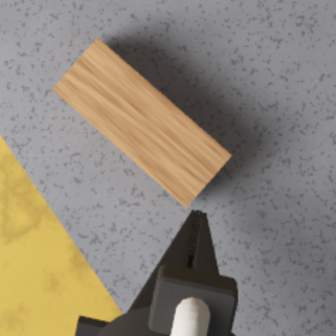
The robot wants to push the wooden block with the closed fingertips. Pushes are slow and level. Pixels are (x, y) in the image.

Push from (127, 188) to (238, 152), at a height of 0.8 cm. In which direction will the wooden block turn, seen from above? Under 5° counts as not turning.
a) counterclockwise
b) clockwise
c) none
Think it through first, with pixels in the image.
In the image, it goes mostly right.
The center of mass is at (142, 121).
The push's line passes below the center of mass.
Pushing right, below the center of mass, turns it counterclockwise.
Answer: a
